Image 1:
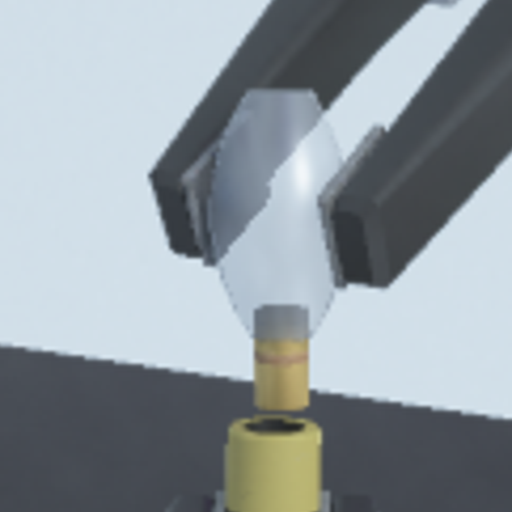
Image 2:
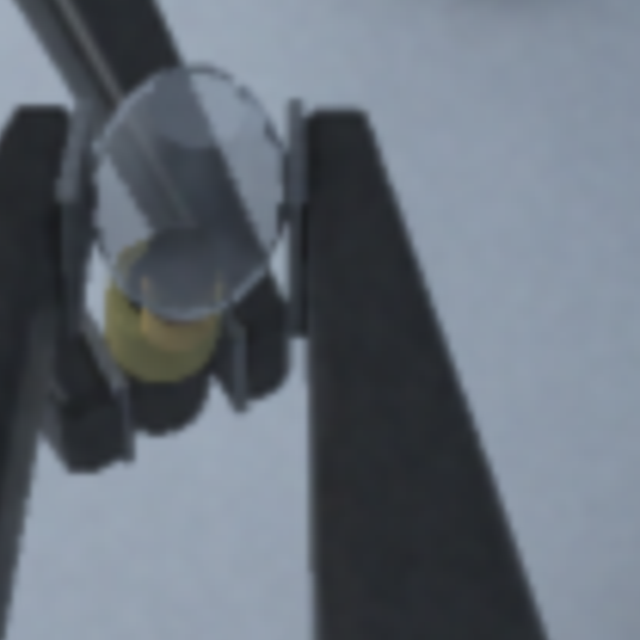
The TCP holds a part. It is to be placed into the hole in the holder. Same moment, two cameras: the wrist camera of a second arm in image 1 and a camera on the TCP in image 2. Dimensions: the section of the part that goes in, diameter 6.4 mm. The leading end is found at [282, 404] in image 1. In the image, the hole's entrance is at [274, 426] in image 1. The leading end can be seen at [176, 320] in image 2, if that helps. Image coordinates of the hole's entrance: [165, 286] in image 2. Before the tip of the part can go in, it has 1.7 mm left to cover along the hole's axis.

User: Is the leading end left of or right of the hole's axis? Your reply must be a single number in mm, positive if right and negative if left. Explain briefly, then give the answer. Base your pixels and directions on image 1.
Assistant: Leading end at [282, 404], hole at [274, 426]
Gap along the axis ≈ 1.7 mm
Pushed straight in, it lands at [282, 418]
Its miss has a component of 7.9 px right
Scale that way ≈ 8.65 px/mm
Offset = 7.9 / 8.65 = 0.9 mm
Answer: 0.9

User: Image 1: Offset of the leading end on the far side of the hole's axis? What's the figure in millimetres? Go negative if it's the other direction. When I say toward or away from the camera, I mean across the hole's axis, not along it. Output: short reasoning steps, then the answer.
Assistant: Image 1: leading end at [282, 404], hole at [274, 426]
Image 2: leading end at [176, 320], hole at [165, 286]
Let g be the gap along the axis, d the offset away from image 1's camera, and s the offset to the right in image 1
s ≈ 0.9 mm
In image 1 it looks 2.6 mm out along the axis: 0.97 g + 0.23 d = 2.6
In image 2 it looks -2.8 mm out along the axis: 0.41 g - 0.78 d - 0.46 s = -2.8
Solving: g = 1.7 mm, d = 4.0 mm
Answer: 4.0
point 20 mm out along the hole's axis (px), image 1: [277, 252]
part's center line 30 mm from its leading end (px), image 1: [280, 147]
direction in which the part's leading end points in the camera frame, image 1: [0.00, 0.98, 0.18]
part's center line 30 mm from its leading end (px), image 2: [193, 147]
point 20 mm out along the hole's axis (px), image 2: [173, 185]
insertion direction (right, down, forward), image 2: [-0.09, 0.59, 0.80]
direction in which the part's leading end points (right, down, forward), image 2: [-0.09, 0.63, 0.77]
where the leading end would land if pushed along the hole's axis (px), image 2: [175, 327]

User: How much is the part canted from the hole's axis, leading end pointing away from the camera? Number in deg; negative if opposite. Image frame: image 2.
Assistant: -3

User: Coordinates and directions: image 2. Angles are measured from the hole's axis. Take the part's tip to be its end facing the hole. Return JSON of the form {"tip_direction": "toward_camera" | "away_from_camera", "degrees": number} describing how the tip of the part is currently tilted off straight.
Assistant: {"tip_direction": "toward_camera", "degrees": 3}
